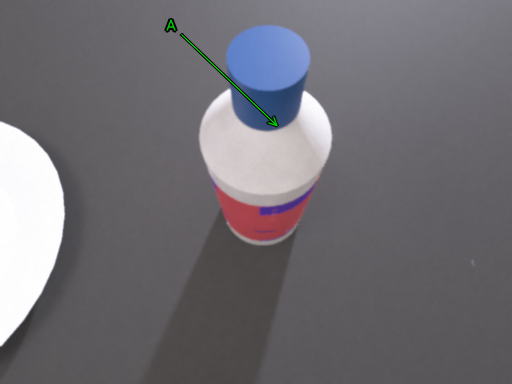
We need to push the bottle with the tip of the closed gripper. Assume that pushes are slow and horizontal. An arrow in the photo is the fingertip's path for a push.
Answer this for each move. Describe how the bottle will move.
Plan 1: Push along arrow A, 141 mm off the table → It starts to tip over.
